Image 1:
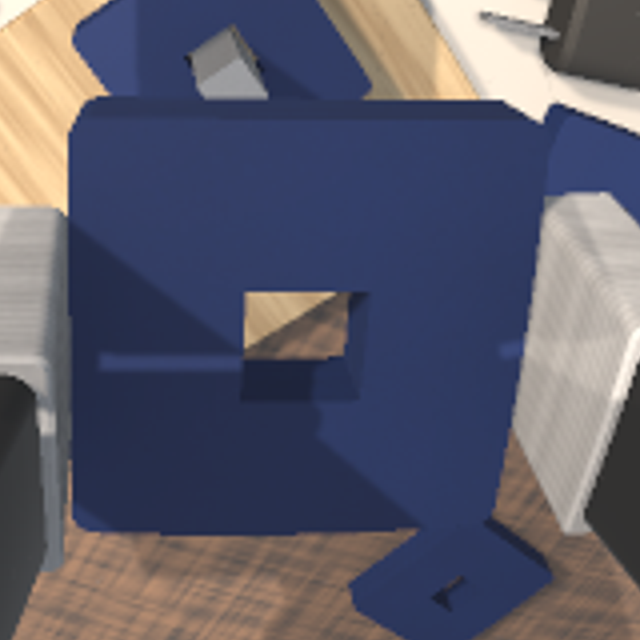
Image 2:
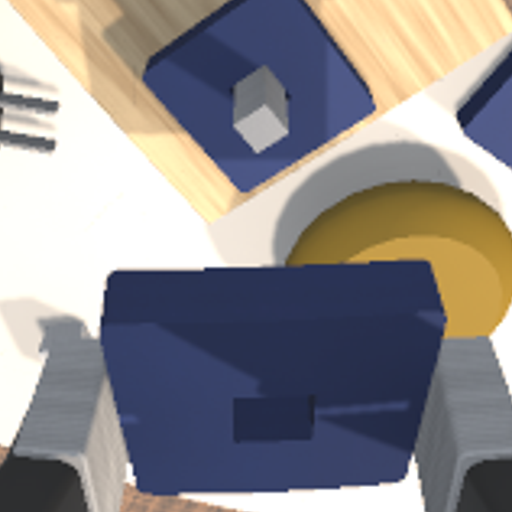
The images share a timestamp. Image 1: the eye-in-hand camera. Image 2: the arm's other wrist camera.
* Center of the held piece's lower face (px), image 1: (293, 307)
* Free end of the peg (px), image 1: (233, 92)
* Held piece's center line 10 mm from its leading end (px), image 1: (304, 347)
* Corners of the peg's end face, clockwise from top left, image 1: (196, 86), (240, 56), (269, 98), (226, 126)
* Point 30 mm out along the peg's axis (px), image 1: (250, 148)
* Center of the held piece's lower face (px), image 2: (269, 367)
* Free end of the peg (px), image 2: (261, 129)
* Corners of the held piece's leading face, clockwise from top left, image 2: (104, 268), (433, 256), (395, 435), (141, 446)
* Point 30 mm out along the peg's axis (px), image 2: (263, 198)
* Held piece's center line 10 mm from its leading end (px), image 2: (273, 419)
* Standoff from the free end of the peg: 78.6 mm
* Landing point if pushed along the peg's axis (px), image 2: (262, 128)
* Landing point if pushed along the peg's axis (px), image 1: (231, 94)

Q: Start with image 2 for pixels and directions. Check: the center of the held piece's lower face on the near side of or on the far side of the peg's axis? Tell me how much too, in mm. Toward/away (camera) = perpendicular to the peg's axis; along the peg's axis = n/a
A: Near side, 0.3 mm

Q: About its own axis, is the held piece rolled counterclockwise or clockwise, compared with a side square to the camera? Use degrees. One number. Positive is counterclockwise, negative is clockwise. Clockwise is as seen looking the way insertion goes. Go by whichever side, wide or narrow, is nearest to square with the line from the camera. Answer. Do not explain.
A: -3

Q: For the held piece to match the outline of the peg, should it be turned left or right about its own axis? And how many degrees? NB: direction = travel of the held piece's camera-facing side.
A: Left, 36°

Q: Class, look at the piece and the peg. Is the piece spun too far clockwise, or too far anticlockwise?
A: clockwise

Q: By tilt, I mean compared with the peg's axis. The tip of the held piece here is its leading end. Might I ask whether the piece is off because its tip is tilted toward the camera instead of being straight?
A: Yes

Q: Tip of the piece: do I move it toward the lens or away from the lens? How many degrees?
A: Away from the lens, 6°

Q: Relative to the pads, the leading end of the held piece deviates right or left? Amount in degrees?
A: Left, 3°

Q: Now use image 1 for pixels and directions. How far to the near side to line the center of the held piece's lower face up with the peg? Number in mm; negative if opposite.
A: 0.2

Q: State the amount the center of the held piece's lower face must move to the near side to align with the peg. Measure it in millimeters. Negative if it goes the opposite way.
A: 0.2
